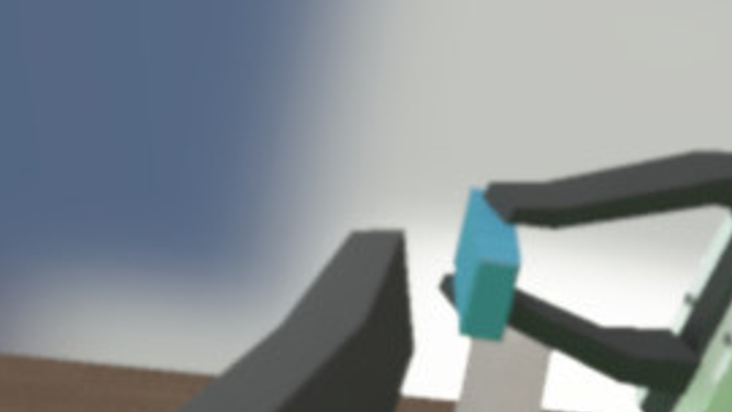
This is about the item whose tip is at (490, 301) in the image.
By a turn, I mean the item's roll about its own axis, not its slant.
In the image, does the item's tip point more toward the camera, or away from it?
toward
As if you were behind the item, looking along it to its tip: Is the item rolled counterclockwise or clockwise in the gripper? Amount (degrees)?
clockwise, 12.0°
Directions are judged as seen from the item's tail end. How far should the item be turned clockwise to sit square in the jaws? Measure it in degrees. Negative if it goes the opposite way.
-12.0
